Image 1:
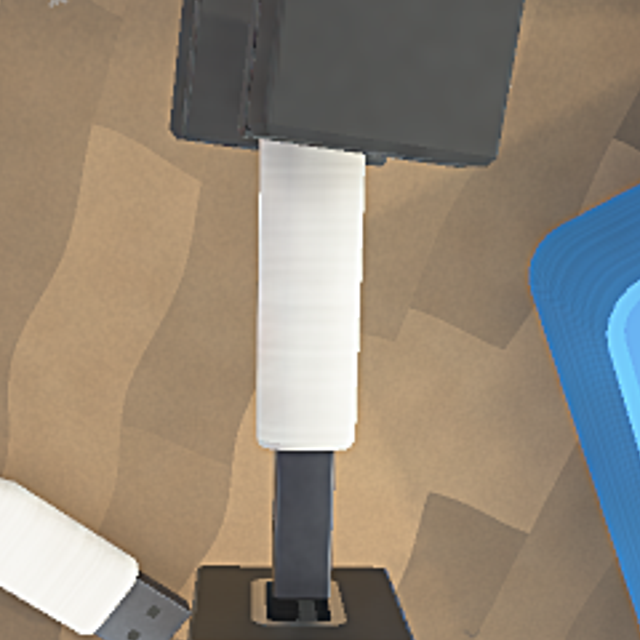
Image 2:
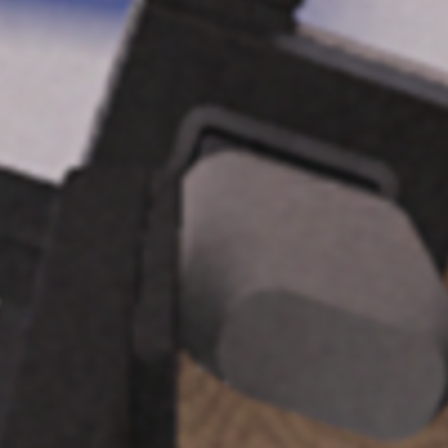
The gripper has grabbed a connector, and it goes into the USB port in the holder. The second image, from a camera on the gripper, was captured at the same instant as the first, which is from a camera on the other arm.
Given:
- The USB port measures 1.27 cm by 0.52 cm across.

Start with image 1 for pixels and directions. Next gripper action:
It's lined up and straight, so slide it straight in.
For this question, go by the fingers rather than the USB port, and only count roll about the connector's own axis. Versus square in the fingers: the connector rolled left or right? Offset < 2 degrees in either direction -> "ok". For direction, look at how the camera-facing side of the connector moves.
Left
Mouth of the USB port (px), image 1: (296, 601)
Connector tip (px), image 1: (299, 581)
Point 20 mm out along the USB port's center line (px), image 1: (302, 356)
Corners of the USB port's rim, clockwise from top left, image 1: (264, 581), (323, 582), (332, 622), (266, 621)
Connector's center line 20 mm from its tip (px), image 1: (305, 335)
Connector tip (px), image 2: (281, 195)
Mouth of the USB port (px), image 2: (280, 188)
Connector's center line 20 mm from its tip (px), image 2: (301, 264)
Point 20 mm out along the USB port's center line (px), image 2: (299, 253)
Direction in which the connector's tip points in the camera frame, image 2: [-0.03, -0.17, 0.99]
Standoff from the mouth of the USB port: 1.6 mm
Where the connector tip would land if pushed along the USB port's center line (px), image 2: (280, 191)
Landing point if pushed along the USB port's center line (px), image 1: (299, 600)
